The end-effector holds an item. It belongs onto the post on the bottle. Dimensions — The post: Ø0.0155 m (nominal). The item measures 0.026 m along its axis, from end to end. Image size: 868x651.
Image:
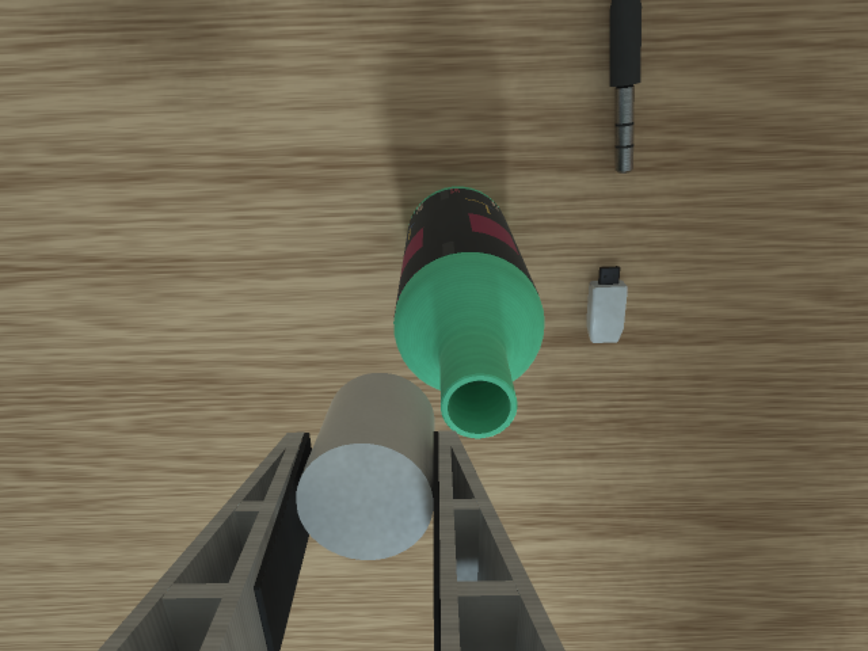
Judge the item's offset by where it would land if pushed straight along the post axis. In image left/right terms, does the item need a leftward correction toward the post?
No
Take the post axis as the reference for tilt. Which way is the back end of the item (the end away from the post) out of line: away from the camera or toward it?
Toward it
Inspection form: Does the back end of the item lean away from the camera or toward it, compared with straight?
The back end leans 7° toward the camera.
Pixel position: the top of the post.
(479, 407)
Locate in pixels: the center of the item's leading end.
(381, 421)
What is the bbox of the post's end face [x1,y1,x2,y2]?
[441, 374, 517, 439]
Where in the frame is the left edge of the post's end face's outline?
(440, 407)
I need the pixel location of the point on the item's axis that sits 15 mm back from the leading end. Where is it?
(372, 464)
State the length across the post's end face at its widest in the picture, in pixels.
77
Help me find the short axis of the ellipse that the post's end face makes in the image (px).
64
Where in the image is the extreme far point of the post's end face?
(477, 439)
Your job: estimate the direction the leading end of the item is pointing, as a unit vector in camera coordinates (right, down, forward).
[0.01, -0.32, 0.95]
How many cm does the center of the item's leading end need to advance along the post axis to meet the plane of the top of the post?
0.63 cm
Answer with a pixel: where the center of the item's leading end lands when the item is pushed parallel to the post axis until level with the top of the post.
(384, 402)
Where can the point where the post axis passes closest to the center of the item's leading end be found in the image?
(481, 426)
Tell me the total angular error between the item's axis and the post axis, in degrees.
7
